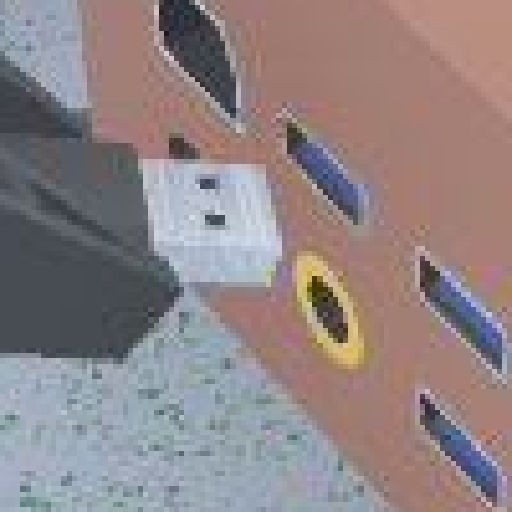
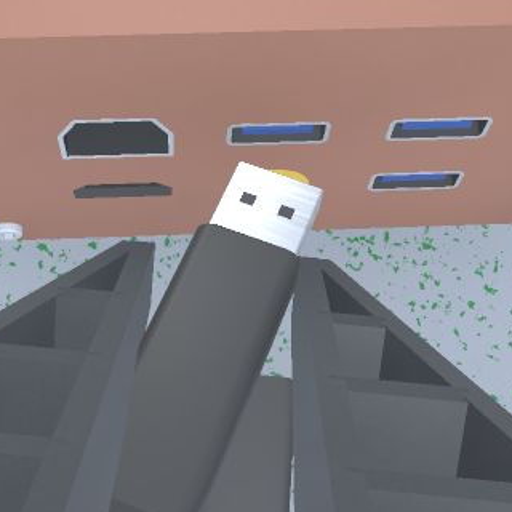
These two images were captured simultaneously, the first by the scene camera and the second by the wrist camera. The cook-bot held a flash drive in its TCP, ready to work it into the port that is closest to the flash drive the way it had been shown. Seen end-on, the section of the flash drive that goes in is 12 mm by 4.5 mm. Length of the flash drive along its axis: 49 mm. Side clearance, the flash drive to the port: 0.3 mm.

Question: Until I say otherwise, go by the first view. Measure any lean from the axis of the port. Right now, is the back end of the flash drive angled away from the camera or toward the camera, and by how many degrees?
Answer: Away from the camera, 7 degrees

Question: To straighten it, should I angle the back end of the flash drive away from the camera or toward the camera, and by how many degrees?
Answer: Toward the camera, 7 degrees

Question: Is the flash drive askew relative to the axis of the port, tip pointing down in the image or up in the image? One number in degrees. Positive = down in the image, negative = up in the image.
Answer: +27

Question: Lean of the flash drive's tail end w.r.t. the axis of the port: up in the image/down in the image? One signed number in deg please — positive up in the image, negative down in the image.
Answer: +27

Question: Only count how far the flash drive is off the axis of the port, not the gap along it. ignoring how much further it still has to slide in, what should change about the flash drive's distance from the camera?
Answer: make it closer

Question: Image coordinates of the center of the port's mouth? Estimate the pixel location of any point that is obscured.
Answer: (322, 172)

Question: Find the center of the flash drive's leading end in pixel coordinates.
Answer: (269, 225)

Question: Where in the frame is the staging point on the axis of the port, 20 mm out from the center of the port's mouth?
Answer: (131, 259)

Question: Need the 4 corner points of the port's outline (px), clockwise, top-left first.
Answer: (284, 113), (361, 190), (362, 232), (286, 155)

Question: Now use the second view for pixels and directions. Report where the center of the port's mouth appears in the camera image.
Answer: (278, 133)

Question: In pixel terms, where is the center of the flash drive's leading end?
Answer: (279, 184)

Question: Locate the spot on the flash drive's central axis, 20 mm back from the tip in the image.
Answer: (226, 301)

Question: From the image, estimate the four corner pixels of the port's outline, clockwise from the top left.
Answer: (232, 126), (326, 124), (322, 140), (231, 143)

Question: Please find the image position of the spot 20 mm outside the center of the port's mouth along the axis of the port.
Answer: (288, 275)

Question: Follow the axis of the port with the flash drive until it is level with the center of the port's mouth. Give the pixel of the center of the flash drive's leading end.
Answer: (276, 144)

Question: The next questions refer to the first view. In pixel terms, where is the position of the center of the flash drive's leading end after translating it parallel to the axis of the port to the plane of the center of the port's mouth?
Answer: (324, 200)
